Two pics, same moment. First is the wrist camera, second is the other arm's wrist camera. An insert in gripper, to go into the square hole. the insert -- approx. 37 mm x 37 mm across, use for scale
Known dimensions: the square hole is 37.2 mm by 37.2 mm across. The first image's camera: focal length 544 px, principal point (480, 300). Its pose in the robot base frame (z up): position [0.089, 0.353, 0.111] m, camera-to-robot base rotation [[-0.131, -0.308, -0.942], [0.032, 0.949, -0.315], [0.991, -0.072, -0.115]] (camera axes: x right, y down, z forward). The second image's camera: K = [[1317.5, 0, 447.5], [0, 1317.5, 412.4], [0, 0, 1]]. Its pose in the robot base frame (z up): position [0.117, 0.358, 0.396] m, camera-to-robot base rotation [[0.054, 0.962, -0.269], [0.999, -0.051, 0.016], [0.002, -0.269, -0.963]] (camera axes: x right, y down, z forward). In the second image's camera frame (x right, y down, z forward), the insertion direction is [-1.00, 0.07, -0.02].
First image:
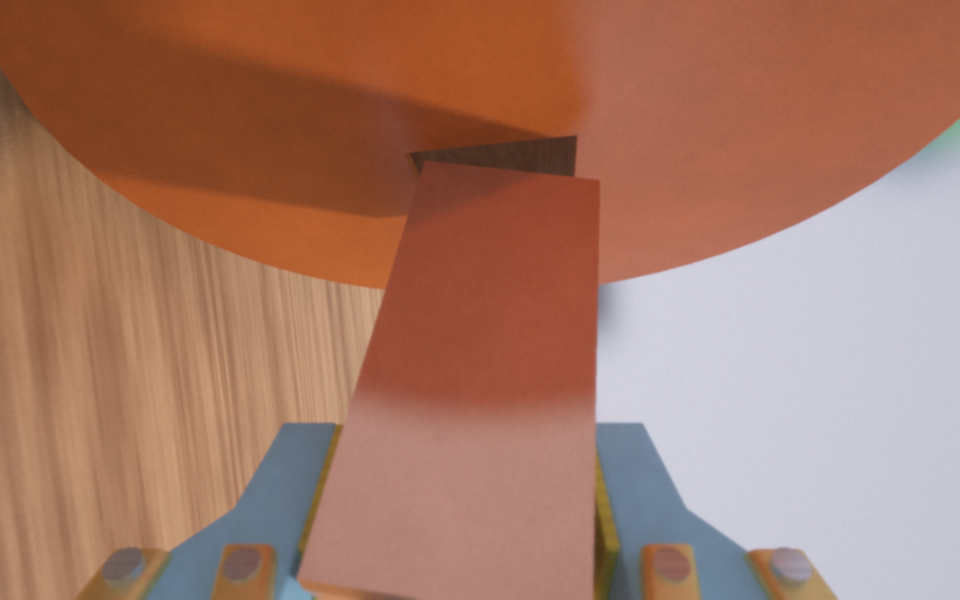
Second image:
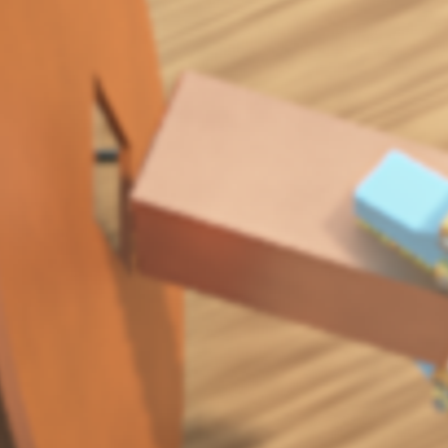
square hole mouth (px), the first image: (497, 187)
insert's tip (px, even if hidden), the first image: (506, 227)
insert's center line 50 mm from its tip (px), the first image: (476, 423)
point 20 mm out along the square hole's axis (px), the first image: (501, 263)
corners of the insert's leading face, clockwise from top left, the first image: (430, 161), (594, 179), (568, 281), (437, 265)
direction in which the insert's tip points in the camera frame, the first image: [0.14, -0.80, 0.58]
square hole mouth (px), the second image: (114, 180)
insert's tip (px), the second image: (157, 173)
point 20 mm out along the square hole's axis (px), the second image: (196, 175)
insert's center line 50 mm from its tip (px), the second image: (355, 236)
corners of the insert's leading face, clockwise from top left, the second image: (180, 74), (182, 156), (136, 268), (128, 194)
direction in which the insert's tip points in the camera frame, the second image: [-0.95, -0.29, -0.05]
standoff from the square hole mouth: 11 mm
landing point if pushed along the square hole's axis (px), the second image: (112, 176)
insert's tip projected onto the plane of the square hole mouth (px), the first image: (504, 187)

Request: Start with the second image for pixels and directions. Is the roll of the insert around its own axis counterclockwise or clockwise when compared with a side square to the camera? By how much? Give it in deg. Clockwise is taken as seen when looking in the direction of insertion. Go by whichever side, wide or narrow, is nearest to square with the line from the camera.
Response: clockwise, 30°

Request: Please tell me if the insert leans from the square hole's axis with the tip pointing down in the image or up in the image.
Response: up

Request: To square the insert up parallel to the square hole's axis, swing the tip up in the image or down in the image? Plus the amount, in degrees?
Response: down, 21°

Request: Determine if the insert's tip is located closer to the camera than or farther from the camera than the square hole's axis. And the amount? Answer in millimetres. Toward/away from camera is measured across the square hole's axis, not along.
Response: closer, 1 mm

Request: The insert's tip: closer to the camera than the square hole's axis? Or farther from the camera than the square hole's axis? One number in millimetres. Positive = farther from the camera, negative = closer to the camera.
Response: -1

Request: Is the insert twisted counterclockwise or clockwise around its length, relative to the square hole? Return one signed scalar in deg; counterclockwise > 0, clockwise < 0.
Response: -8

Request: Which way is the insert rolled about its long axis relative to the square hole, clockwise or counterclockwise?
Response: clockwise

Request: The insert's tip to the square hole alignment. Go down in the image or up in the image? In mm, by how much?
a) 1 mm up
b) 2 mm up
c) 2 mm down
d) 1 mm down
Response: d

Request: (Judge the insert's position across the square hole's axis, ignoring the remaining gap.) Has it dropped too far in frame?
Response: No
